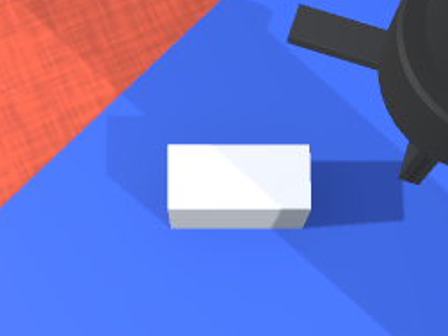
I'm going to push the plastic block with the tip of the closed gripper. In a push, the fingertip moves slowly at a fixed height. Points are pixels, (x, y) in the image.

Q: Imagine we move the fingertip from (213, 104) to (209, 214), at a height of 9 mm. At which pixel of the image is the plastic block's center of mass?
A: (237, 188)

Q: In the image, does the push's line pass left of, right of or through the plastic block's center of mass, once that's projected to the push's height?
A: Left of it

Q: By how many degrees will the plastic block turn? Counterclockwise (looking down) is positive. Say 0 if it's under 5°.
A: 49
